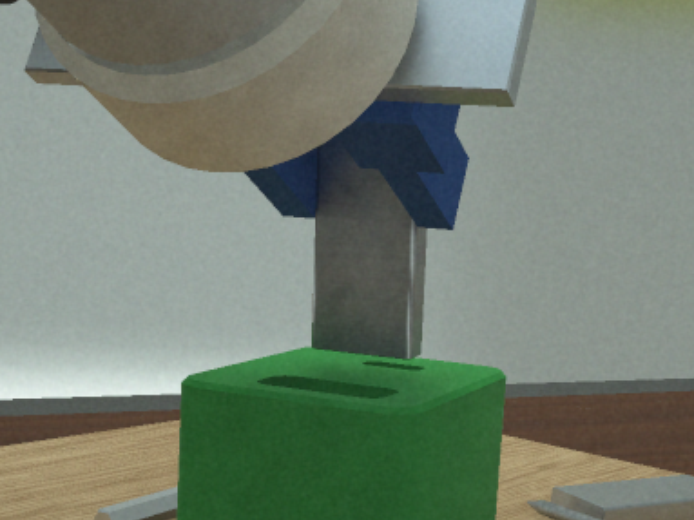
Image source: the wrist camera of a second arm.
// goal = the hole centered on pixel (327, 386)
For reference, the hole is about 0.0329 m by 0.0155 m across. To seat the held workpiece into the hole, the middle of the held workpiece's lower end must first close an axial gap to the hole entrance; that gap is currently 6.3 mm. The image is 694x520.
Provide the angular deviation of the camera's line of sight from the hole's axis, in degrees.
80

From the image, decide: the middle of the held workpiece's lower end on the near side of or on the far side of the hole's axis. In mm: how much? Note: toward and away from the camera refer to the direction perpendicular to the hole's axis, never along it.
Unclear from this view: somewhere between 10.0 mm to the far side and 21.0 mm to the far side. I'd look again from closer, or from another side.

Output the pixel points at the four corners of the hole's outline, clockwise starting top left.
(250, 382), (280, 374), (404, 390), (378, 399)

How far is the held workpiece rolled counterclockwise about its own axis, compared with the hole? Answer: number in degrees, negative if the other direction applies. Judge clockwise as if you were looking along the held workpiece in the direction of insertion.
1

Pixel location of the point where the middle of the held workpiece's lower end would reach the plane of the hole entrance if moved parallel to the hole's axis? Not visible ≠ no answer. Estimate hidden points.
(364, 376)

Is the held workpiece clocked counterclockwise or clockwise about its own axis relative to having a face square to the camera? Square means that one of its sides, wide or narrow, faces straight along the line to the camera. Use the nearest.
clockwise

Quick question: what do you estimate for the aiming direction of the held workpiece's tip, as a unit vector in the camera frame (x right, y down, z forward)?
[-0.05, 0.98, 0.19]

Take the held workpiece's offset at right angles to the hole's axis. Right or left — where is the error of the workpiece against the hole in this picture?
Right

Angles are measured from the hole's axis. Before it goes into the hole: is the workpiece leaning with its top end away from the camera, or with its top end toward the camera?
toward

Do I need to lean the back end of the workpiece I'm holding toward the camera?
No.

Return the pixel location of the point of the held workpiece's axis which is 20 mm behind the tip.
(369, 271)

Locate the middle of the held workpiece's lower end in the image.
(366, 351)

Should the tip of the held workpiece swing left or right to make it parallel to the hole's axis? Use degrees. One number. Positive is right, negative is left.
-1
